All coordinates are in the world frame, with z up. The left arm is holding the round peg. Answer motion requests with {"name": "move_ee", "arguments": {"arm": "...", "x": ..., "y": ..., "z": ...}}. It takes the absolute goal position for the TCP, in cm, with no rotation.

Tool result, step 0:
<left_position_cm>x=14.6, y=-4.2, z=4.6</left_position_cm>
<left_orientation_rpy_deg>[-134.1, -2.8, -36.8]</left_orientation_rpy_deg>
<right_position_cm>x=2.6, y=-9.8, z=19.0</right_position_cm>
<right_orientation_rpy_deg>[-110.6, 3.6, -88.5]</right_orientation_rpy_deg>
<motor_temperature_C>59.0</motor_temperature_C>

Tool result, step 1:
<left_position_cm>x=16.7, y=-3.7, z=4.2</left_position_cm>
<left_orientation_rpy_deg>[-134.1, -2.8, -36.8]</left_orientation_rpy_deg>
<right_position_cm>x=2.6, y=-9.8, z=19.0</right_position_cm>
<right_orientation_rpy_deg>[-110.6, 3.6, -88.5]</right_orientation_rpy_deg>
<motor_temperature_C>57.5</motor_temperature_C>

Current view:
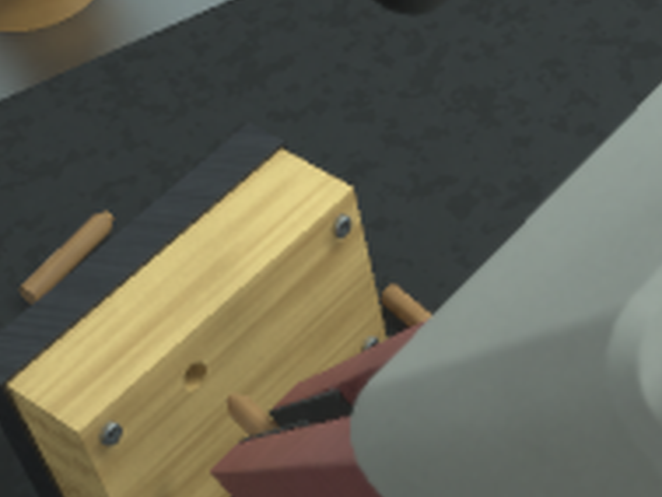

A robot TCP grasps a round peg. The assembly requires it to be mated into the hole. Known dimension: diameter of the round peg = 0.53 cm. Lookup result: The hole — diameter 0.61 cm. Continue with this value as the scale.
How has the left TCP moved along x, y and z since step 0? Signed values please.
x=2.1, y=0.5, z=-0.4
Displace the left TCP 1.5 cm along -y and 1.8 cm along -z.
{"name": "move_ee", "arguments": {"arm": "left", "x": 16.7, "y": -5.2, "z": 2.4}}
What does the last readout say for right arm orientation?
[-110.6, 3.6, -88.5]
